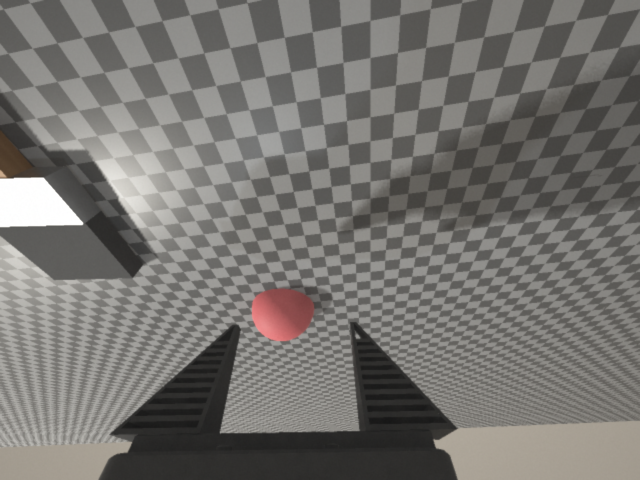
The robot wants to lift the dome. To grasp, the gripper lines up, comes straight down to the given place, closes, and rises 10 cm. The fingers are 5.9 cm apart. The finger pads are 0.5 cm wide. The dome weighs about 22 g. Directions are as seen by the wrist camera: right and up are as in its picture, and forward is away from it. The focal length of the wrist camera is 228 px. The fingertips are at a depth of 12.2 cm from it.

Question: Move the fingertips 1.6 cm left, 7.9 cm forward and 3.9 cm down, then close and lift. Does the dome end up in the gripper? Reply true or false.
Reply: false

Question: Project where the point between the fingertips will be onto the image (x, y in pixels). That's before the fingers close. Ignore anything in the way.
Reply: [286, 335]

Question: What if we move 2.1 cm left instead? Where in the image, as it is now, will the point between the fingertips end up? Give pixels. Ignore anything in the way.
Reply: [255, 325]

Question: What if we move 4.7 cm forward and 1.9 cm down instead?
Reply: [301, 327]
